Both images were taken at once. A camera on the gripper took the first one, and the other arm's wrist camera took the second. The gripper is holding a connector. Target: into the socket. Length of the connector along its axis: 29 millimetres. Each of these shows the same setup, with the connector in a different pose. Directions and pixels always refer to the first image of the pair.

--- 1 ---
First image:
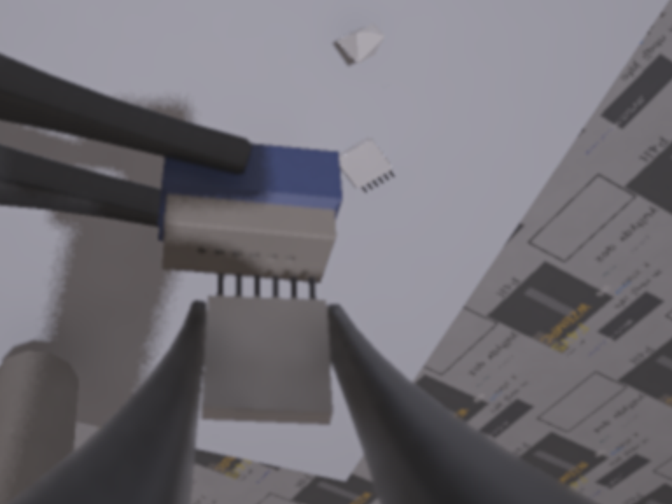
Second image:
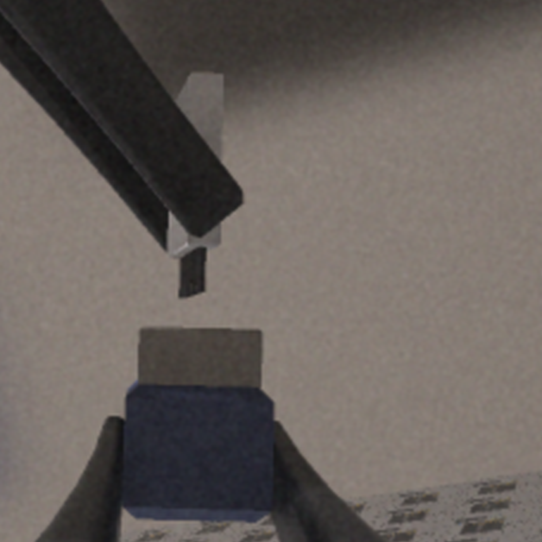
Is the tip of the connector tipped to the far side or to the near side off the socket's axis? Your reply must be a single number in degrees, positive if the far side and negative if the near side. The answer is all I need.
0
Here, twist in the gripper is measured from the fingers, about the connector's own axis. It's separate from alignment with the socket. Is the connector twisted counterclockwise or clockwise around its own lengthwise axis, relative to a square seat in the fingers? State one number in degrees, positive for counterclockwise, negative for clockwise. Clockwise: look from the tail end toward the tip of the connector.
0
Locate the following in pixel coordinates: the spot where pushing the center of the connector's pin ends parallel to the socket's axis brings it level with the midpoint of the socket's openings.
(266, 255)
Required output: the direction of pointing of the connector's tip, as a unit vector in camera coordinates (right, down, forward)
[0.05, -0.76, 0.64]

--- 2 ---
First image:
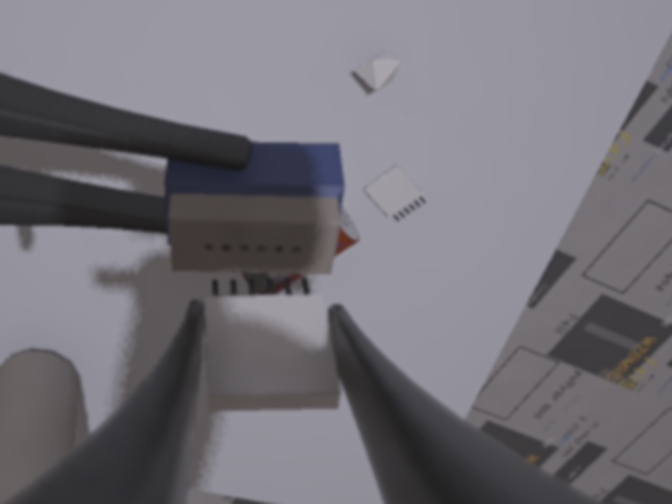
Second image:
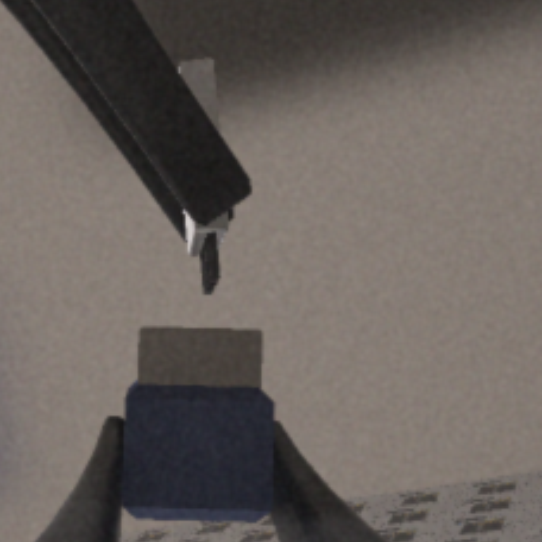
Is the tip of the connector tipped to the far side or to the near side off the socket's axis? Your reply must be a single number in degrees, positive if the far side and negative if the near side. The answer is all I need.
6
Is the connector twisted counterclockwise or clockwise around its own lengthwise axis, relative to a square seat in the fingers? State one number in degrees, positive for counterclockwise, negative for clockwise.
0
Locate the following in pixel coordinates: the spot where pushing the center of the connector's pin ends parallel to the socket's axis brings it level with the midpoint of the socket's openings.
(259, 257)
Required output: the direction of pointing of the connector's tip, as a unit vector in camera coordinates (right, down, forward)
[-0.03, -0.63, 0.77]

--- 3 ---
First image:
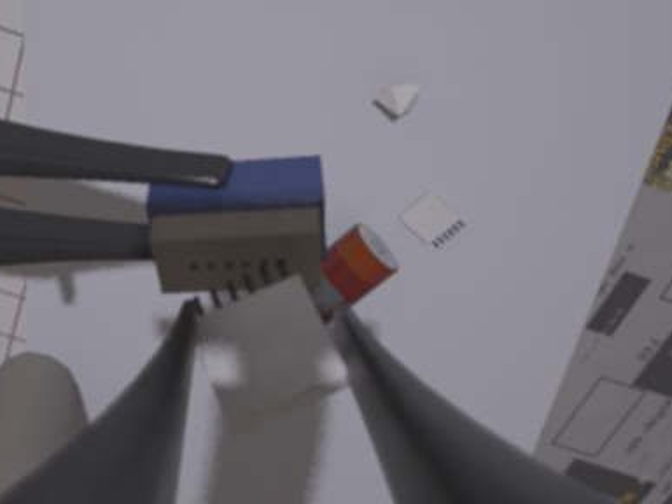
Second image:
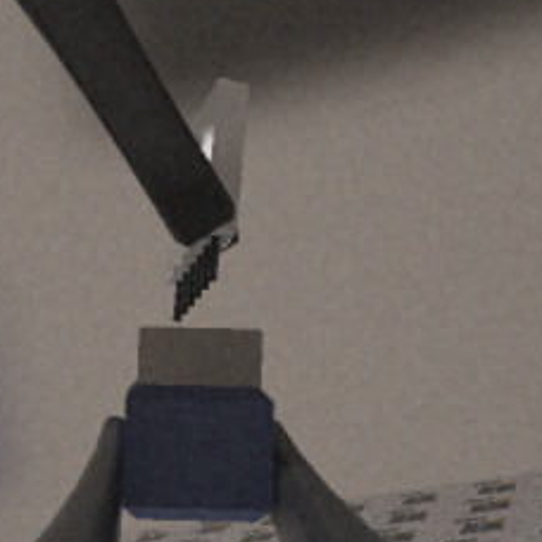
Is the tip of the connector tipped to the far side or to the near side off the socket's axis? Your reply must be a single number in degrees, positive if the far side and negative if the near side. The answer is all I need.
-3
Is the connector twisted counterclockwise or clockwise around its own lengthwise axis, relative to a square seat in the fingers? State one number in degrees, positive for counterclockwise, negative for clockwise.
18
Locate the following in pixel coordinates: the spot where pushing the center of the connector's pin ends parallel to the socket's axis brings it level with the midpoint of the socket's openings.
(237, 264)
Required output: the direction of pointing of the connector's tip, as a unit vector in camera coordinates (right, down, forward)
[-0.28, -0.67, 0.68]

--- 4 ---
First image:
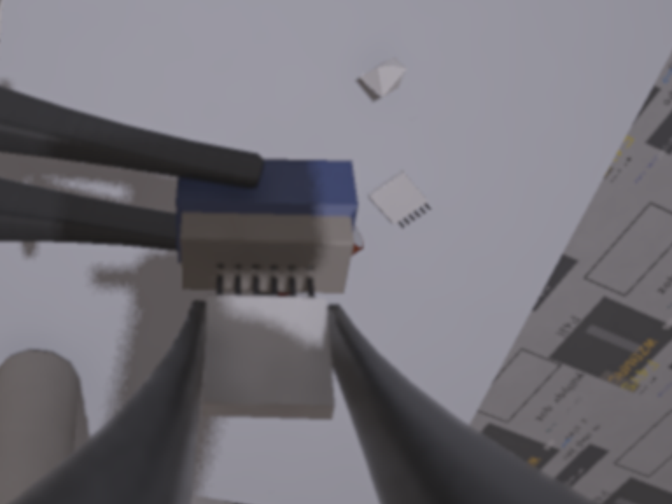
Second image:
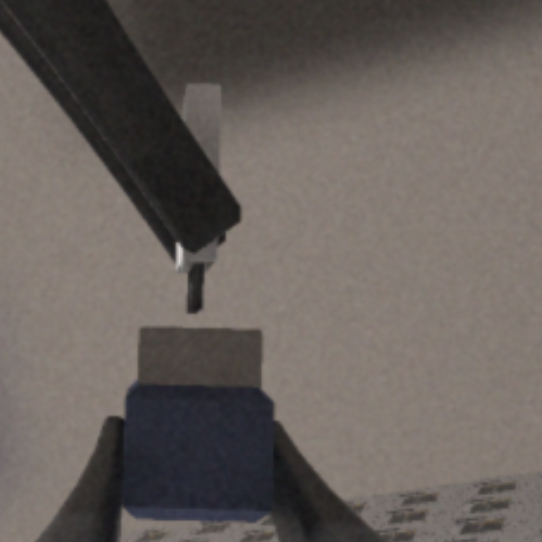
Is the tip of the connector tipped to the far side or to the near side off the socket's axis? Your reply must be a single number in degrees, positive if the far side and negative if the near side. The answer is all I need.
0
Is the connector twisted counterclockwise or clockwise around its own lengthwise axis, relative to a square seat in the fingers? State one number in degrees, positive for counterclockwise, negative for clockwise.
0
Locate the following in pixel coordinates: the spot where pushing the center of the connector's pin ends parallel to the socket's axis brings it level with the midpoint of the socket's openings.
(265, 268)
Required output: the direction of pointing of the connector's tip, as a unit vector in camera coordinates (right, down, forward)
[0.03, -0.71, 0.70]

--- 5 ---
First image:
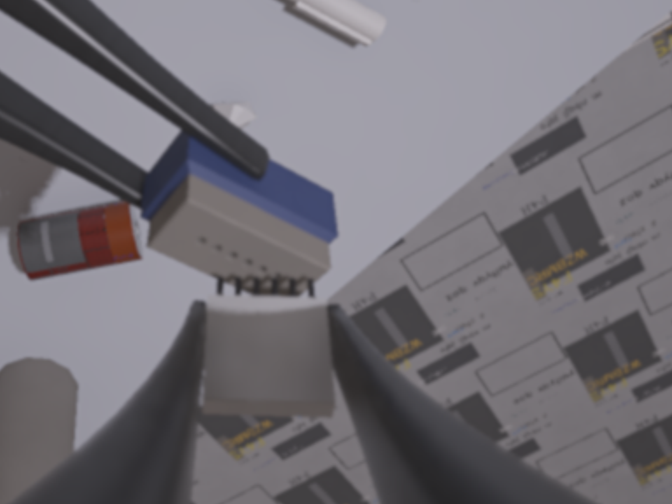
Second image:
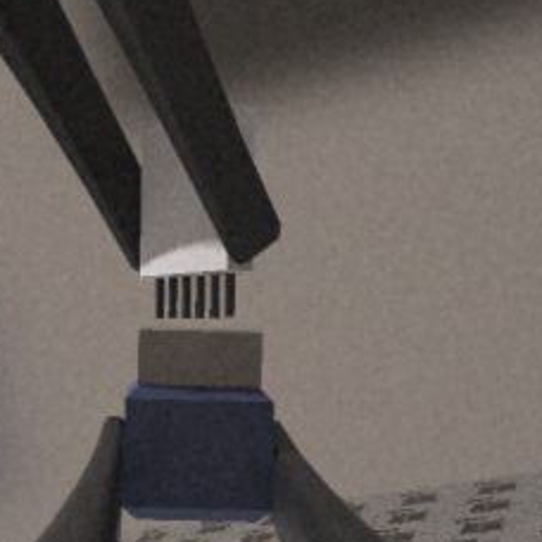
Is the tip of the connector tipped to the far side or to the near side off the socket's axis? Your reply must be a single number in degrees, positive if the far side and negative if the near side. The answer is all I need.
1
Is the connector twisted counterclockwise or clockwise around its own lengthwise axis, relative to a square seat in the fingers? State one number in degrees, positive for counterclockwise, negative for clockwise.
0
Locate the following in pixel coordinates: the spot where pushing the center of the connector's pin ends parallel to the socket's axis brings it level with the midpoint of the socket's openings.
(265, 272)
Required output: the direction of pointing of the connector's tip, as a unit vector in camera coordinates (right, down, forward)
[0.04, -0.69, 0.73]
